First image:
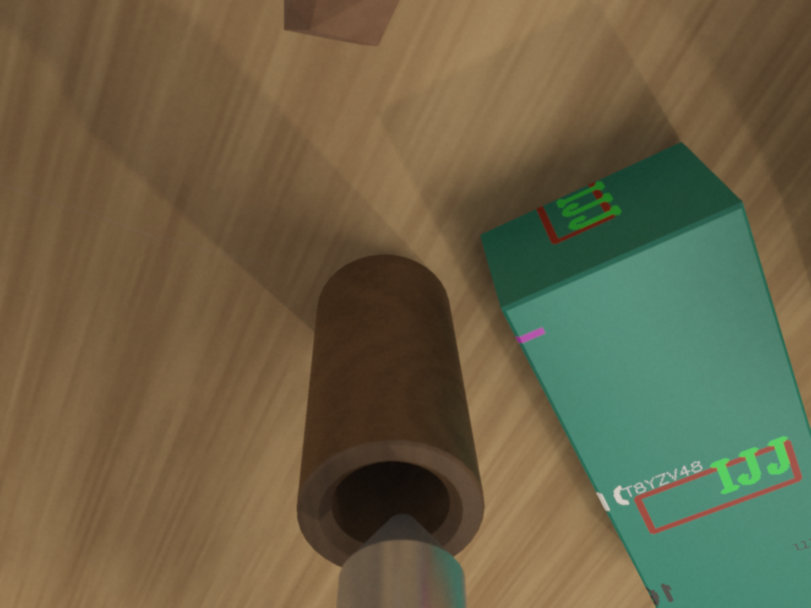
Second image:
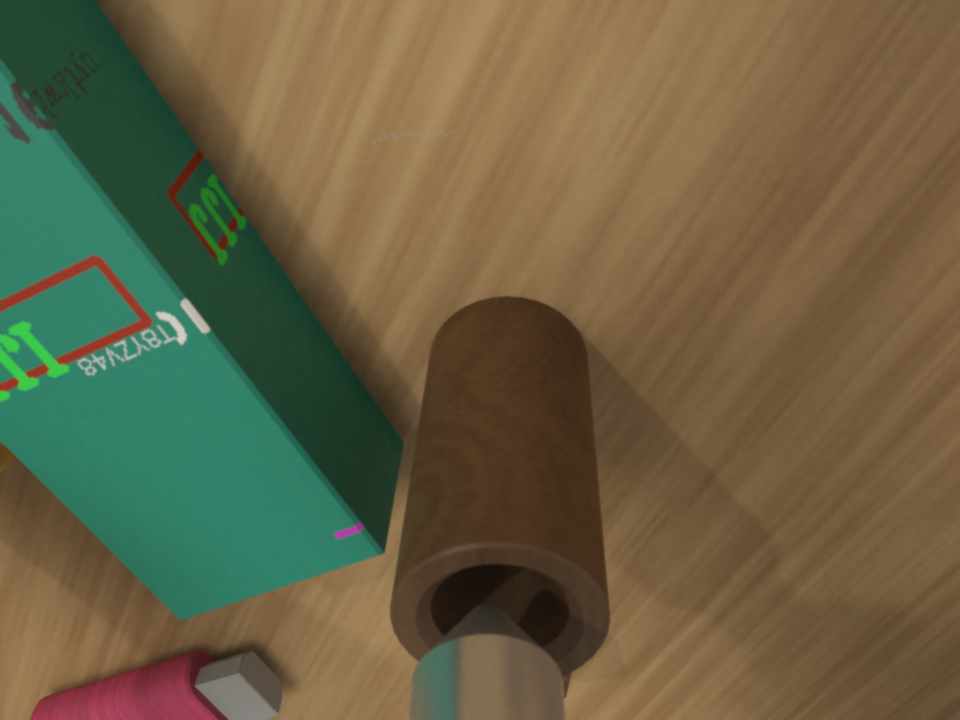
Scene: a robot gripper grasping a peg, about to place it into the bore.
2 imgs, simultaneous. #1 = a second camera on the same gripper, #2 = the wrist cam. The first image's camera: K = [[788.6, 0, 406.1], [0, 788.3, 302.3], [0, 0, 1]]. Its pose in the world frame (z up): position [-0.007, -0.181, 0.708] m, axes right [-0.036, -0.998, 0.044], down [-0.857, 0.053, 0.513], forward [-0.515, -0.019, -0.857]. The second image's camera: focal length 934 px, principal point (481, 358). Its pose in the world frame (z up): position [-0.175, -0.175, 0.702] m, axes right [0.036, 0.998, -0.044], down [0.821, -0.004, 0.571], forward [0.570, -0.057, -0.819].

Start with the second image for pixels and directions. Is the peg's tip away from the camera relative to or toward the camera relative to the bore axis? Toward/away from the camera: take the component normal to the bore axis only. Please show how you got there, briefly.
The second image: leading end at (486, 615), bore at (499, 622)
The first image: leading end at (402, 523), bore at (391, 514)
Let g be the gap along the axis, d the offset away from the second image's camera, and s the offset to the right in the second image
s ≈ -1.5 mm
In the second image it looks -0.7 mm out along the axis: 0.77 g + 0.63 d + 0.01 s = -0.7
In the first image it looks 1.2 mm out along the axis: 0.72 g - 0.7 d - 0.03 s = 1.2
Solving: g = 0.3 mm, d = -1.4 mm
So: toward
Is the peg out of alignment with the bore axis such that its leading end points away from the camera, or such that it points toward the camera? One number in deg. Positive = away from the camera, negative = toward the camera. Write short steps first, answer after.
Leading end at (486, 615)
10 mm back along its center line: (486, 687)
If it were straight, that would be at (482, 689)
The difference has a component of 2.1 px toward the camera
At about 5.77 px/mm, that's 2.1 / 5.77 = 0.4 mm
Its rear end leans asin(0.4 / 10) = 2° that way, so its leading end points away from the camera
So: 2
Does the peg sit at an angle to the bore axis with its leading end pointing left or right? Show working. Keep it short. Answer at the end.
Leading end at (486, 615)
10 mm back along its center line: (486, 687)
If it were straight, that would be at (482, 689)
The difference has a component of 4.0 px right
At about 9.34 px/mm, that's 4.0 / 9.34 = 0.4 mm
Its rear end leans asin(0.4 / 10) = 2° that way, so its leading end points left
So: left
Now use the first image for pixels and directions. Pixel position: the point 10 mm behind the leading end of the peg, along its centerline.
(401, 584)
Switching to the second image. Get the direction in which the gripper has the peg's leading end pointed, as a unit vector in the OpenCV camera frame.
[0.00, -0.54, 0.84]
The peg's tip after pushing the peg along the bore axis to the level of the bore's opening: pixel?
(486, 613)
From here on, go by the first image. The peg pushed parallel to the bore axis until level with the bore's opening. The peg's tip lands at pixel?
(402, 522)
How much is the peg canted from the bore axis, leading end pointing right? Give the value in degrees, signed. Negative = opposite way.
3
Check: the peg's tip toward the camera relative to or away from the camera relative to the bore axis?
away
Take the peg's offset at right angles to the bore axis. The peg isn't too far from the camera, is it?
Yes, it is.
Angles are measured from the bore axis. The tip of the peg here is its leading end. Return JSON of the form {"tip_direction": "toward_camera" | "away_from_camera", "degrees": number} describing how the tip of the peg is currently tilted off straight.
{"tip_direction": "toward_camera", "degrees": 2}
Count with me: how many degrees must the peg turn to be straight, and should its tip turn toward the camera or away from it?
2 degrees, away from the camera.
